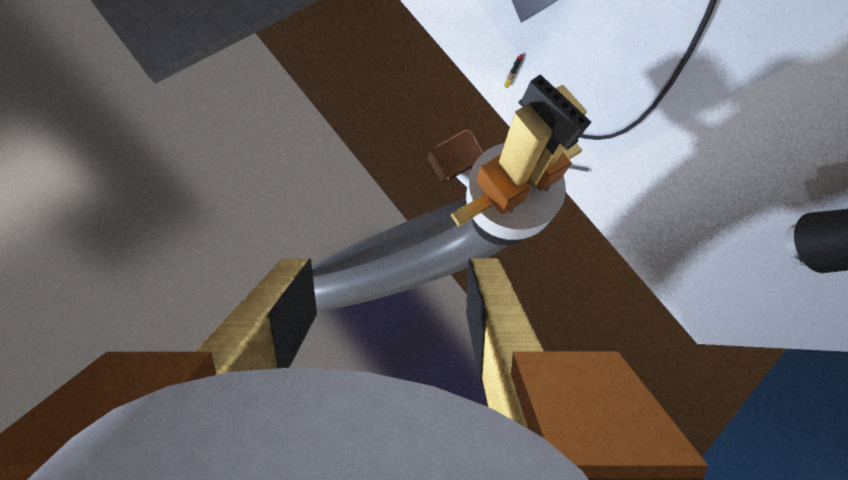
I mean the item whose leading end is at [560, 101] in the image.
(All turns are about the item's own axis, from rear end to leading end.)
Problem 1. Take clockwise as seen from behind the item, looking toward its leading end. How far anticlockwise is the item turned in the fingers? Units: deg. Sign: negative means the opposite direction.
-8
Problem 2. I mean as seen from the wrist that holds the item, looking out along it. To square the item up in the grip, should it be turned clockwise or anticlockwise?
anticlockwise
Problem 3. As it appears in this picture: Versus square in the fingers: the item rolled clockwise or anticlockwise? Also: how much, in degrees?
8 degrees anticlockwise
